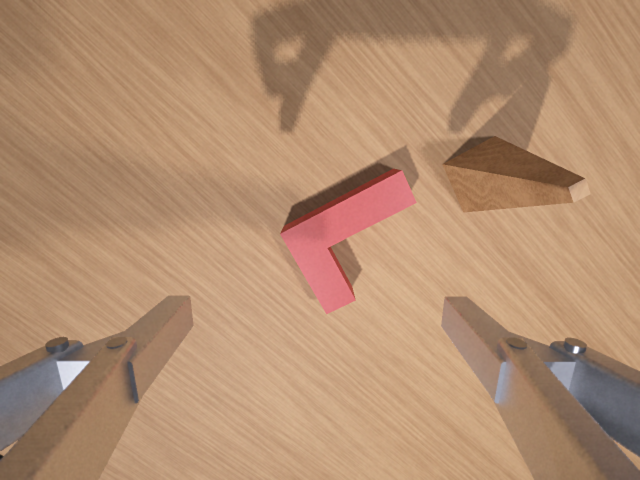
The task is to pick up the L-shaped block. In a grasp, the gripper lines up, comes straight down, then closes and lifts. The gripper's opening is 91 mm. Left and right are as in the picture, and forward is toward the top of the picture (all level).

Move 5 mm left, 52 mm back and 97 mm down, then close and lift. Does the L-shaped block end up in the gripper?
No.
